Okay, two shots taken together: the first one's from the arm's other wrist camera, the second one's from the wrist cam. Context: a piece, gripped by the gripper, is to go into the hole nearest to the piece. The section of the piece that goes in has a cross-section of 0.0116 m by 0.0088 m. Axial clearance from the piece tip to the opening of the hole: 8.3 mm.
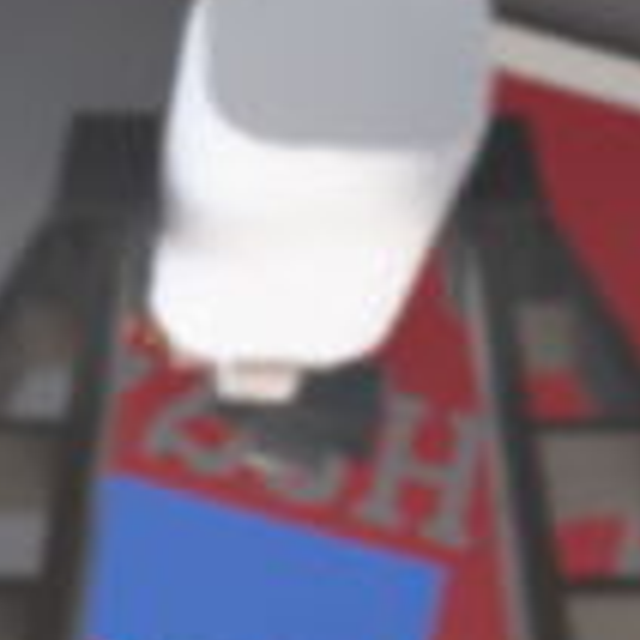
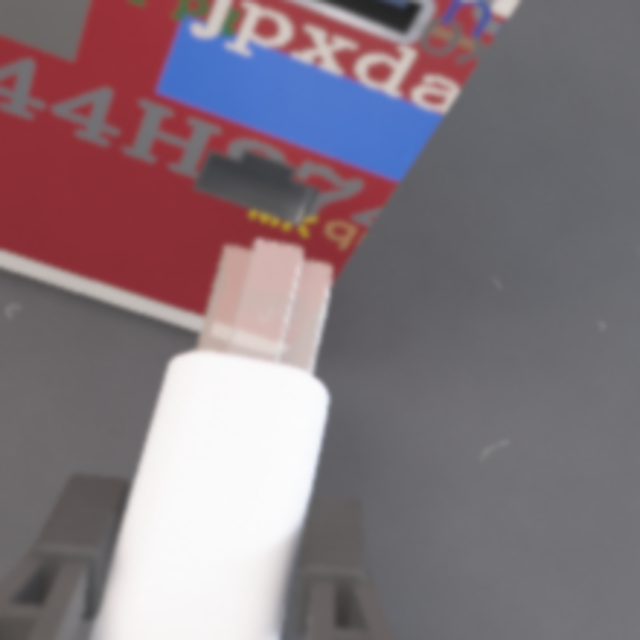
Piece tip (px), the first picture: (254, 323)
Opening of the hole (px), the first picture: (301, 393)
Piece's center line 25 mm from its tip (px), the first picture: (288, 219)
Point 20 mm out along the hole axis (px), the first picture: (331, 320)
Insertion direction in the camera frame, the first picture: [-0.10, 0.36, 0.93]
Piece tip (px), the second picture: (278, 271)
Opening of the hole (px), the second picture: (256, 188)
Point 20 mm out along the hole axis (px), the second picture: (215, 340)
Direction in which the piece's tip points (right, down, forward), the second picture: [0.13, -0.81, 0.57]
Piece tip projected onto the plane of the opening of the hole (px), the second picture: (293, 211)
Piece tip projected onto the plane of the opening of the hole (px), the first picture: (244, 353)
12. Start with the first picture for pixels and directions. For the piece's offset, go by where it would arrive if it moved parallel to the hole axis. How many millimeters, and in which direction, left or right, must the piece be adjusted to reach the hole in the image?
5 mm, right
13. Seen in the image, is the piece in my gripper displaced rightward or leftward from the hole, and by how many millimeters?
Leftward, 5 mm
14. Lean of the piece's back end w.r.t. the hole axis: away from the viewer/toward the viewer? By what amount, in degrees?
0°
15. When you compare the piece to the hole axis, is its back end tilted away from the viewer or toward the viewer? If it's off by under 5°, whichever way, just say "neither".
neither
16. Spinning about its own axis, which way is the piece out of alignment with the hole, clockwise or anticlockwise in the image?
It's out anticlockwise.
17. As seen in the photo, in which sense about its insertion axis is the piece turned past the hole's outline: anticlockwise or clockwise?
anticlockwise
